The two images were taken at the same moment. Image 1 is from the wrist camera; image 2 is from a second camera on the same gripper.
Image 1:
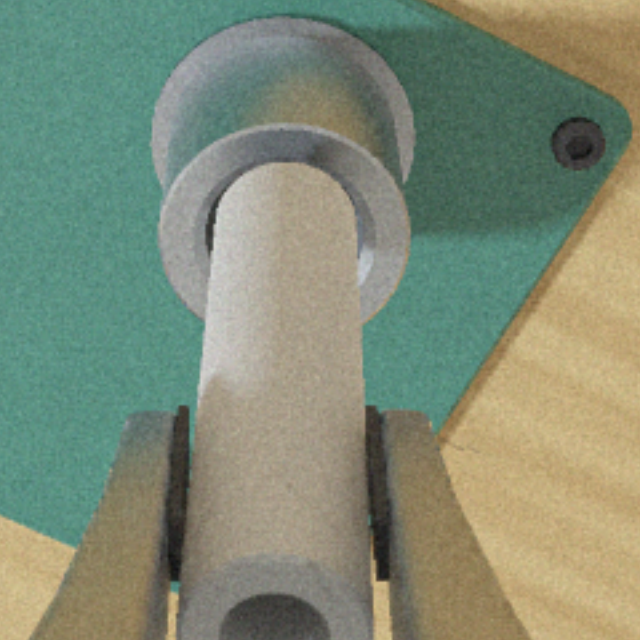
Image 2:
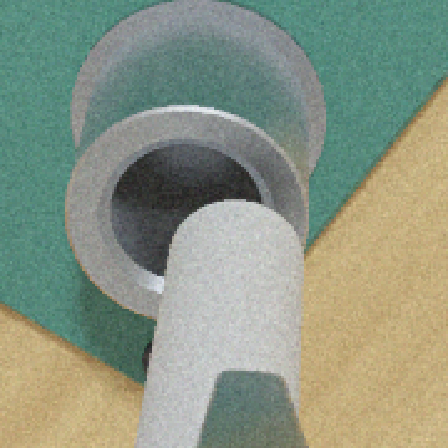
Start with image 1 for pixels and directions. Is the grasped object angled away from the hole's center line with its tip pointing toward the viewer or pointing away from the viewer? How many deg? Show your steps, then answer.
If it were straight, the grasped object would be seen about 26° from end-on
It's seen about 27° from end-on
Its rear end leans 27 - 26 = 1° away from the viewer, so its tip points toward the viewer
So: 1 deg toward
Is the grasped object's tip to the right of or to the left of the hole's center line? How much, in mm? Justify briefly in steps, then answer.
Tip at [285, 225], hole at [284, 241]
Gap along the axis ≈ 7.3 mm
Pushed straight in, it lands at [285, 192]
Its miss has a component of 1.7 px to the right
Scale that way ≈ 10.53 px/mm
Offset = 1.7 / 10.53 = 0.2 mm
So: 0.2 mm right
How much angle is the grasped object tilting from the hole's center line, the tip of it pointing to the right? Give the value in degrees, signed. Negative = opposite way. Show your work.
Tip at [285, 225]
50 mm back along its center line: [276, 557]
If it were straight, that would be at [292, 544]
The difference has a component of 15.4 px to the left
At about 14.73 px/mm, that's 15.4 / 14.73 = 1.0 mm
Its rear end leans asin(1.0 / 50) = 1° that way, so its tip points to the right
So: 1
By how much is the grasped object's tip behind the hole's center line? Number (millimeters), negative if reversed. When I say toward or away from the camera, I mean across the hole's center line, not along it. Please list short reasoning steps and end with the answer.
Image 1: tip at [285, 225], hole at [284, 241]
Image 2: tip at [236, 261], hole at [186, 219]
Let g be the gap along the axis, d the offset away from image 1's camera, and s the offset to the right in image 1
s ≈ 0.2 mm
In image 1 it looks -1.4 mm out along the axis: 0.44 g + 0.9 d = -1.4
In image 2 it looks 5.1 mm across the axis (right is positive): -1.0 d + 0.02 s = 5.1
Solving: g = 7.2 mm, d = -5.1 mm
So: -5.1
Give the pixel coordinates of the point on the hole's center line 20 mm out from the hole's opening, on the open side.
[286, 343]
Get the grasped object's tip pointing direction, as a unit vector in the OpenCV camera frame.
[0.05, -0.41, 0.91]
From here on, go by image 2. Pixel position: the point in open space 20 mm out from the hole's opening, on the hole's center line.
[174, 322]
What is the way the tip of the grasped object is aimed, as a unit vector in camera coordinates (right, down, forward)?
[0.00, -0.41, 0.91]
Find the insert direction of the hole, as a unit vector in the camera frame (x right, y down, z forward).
[-0.01, -0.43, 0.90]
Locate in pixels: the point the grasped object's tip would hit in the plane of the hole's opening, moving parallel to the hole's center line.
[238, 225]
